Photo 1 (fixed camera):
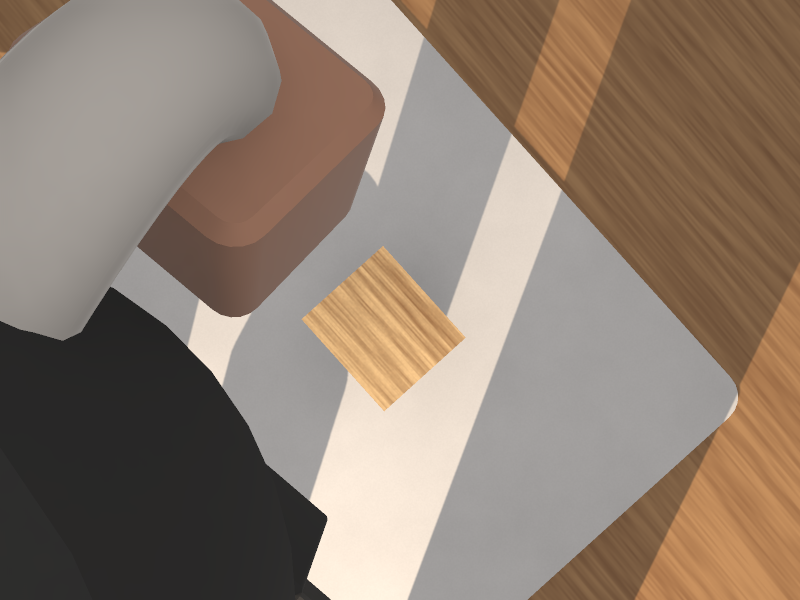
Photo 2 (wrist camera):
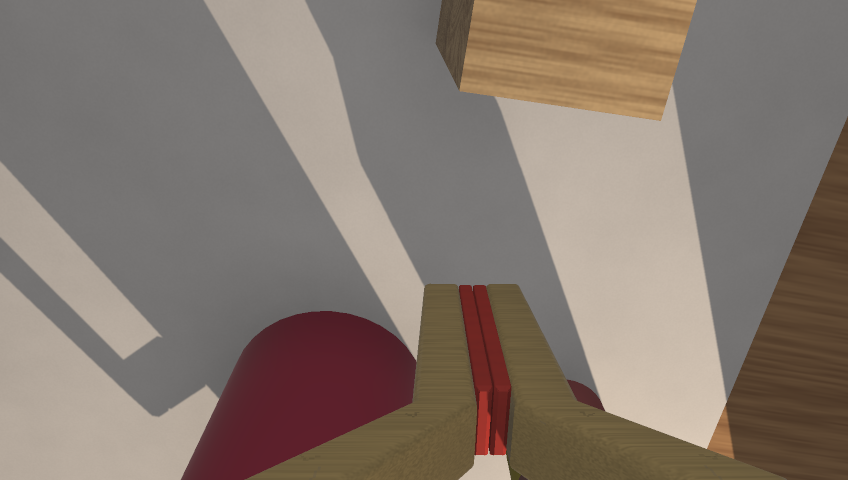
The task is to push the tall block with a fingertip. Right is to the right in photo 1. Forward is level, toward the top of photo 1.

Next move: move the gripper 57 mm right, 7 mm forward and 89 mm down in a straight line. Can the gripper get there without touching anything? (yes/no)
no
